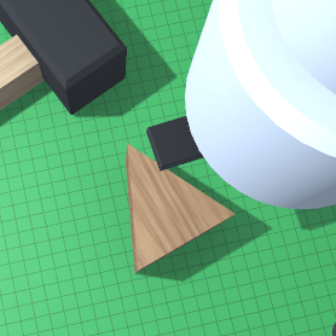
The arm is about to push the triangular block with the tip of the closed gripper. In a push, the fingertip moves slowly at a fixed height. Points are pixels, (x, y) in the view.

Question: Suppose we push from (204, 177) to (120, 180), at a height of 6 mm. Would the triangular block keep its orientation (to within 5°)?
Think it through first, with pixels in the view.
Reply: In the view, it goes mostly left.
The center of mass is at (163, 213). Projected to the push's height, it's at (161, 217).
The push's line passes above the center of mass.
Pushing left, above the center of mass, turns it counterclockwise.
Answer: No
